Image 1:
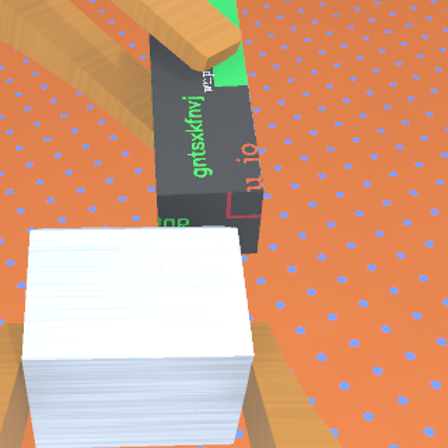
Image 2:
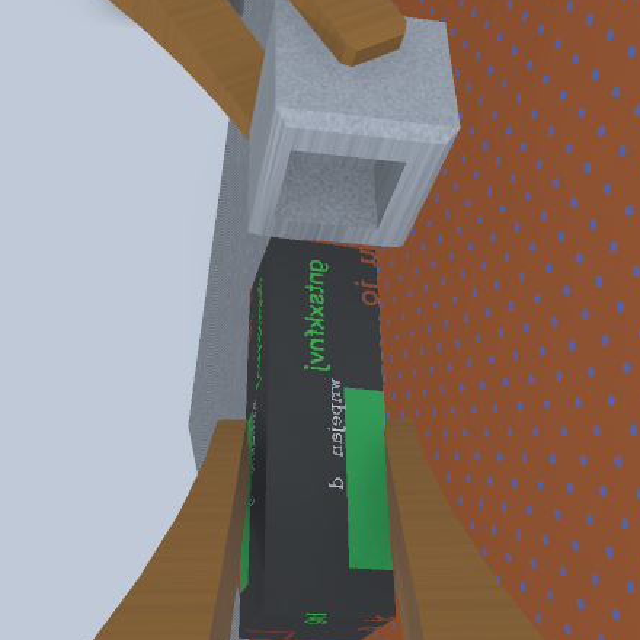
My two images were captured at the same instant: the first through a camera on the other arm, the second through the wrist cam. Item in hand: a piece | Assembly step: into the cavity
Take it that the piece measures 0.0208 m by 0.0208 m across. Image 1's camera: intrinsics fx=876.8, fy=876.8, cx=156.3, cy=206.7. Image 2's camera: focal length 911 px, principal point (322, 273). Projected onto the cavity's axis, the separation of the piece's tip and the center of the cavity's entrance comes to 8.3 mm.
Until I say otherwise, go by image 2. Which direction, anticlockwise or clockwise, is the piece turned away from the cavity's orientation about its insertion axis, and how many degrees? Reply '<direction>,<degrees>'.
clockwise,3.5

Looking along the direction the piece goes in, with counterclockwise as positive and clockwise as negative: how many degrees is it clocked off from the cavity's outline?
-3.5°

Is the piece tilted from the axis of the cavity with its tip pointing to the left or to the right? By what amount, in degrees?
right, 0.8°

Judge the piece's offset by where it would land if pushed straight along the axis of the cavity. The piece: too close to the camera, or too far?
Too far

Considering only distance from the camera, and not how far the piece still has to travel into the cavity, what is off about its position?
It is too far from the camera

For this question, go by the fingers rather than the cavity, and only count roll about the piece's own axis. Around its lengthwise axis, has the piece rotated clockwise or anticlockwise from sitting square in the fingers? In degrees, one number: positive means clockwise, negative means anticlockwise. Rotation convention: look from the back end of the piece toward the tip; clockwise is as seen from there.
14.5
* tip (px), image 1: (209, 225)
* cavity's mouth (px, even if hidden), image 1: (133, 266)
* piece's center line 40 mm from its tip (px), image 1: (196, 90)
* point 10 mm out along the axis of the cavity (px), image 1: (132, 227)
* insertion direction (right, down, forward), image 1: [0.04, 0.76, -0.64]
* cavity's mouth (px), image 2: (337, 192)
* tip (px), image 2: (310, 271)
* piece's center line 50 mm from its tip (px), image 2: (312, 519)
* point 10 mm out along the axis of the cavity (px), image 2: (338, 235)
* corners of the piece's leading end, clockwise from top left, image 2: (270, 235), (376, 250), (346, 302), (249, 291)
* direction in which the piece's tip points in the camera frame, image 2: [-0.01, -0.85, 0.53]
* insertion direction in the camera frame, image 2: [-0.03, -0.85, 0.53]
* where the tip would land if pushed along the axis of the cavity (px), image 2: (309, 236)
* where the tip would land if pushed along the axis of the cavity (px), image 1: (212, 258)
